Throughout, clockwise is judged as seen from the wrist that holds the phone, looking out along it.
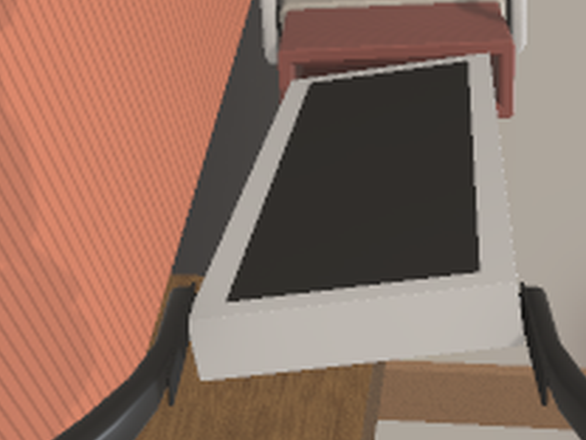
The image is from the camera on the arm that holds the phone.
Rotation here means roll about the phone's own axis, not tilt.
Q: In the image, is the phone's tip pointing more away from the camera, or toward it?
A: away

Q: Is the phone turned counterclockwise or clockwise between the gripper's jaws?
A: counterclockwise
